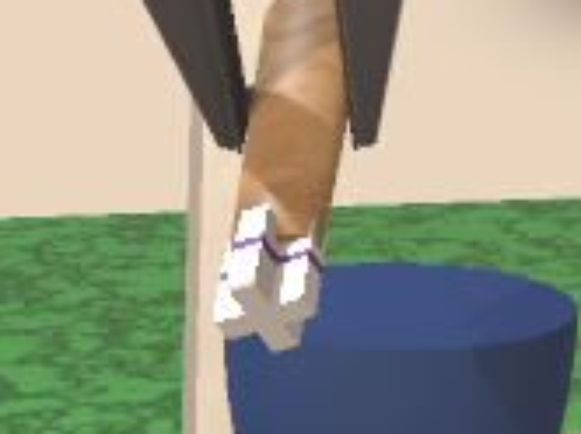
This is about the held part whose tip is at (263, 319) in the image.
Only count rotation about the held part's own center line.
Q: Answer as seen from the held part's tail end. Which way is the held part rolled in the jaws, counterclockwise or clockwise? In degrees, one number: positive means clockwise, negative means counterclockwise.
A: 20
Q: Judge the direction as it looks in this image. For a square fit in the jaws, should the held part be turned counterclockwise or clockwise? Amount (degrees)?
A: 20 degrees clockwise
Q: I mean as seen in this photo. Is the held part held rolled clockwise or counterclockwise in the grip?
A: counterclockwise
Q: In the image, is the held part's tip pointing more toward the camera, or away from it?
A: toward
